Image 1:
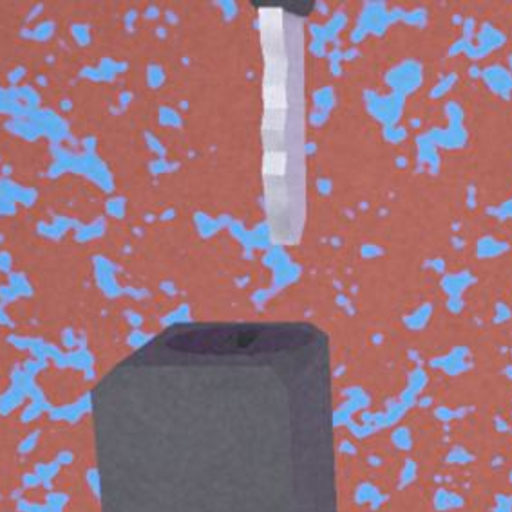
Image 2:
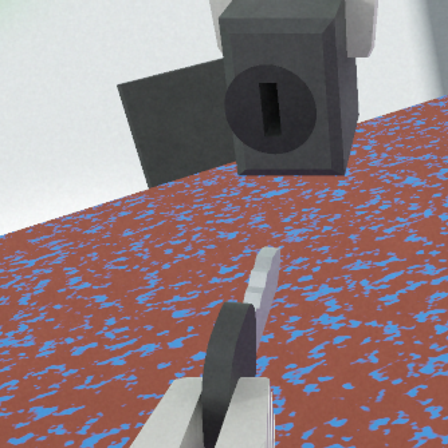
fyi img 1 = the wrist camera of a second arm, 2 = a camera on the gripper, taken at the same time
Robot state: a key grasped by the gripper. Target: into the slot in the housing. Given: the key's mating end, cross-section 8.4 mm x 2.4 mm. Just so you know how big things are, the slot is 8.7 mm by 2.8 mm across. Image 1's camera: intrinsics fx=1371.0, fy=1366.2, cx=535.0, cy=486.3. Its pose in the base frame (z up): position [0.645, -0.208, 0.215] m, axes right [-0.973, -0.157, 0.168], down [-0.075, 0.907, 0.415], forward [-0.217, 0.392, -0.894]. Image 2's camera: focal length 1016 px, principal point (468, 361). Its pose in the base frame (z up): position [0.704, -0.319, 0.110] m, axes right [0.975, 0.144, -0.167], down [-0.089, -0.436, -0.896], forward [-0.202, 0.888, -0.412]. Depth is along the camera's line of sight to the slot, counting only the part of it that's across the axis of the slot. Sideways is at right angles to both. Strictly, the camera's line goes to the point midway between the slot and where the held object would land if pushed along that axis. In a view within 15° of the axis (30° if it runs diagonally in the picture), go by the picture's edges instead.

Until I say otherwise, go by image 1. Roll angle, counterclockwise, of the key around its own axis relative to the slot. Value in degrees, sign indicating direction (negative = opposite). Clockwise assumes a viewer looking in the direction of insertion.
-6

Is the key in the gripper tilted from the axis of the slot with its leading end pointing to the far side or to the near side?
near side

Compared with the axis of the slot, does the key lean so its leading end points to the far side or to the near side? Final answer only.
near side

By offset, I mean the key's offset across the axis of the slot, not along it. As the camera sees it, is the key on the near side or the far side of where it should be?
the far side

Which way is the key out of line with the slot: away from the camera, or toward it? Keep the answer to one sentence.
It is out of line away from the camera.

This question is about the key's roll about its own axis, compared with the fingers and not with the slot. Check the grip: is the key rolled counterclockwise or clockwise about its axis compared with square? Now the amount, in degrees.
clockwise, 6°
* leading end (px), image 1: (285, 244)
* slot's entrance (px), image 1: (241, 339)
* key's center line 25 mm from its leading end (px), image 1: (281, 8)
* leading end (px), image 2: (272, 254)
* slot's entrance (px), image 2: (270, 110)
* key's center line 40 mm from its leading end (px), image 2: (221, 407)
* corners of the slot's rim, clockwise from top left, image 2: (258, 83), (276, 83), (282, 137), (264, 137)
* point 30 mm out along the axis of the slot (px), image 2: (236, 183)
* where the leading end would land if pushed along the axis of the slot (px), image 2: (278, 237)
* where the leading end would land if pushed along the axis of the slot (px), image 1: (288, 301)

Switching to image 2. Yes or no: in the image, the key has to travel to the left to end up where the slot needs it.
Yes

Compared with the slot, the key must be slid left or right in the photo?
Left
